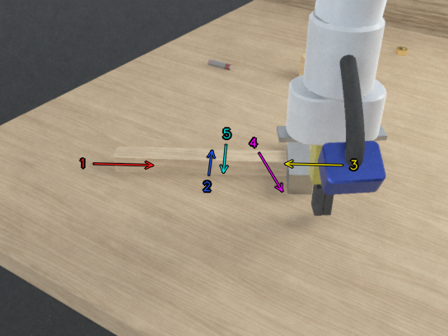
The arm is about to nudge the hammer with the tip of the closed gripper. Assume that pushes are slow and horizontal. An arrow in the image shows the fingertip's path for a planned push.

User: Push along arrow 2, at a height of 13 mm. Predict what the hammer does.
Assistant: It slides, and turns clockwise by about 25° (seen from above).
